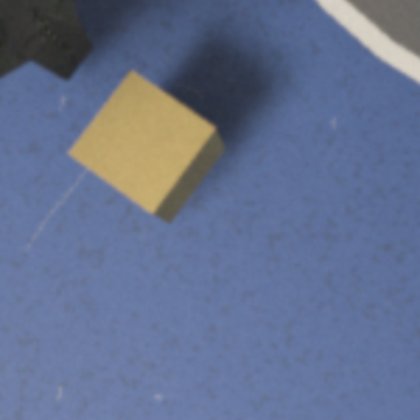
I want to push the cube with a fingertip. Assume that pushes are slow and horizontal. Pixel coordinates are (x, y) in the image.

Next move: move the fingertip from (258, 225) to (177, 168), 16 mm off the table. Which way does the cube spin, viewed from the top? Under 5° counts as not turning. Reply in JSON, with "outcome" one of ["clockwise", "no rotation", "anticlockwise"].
{"outcome": "no rotation"}
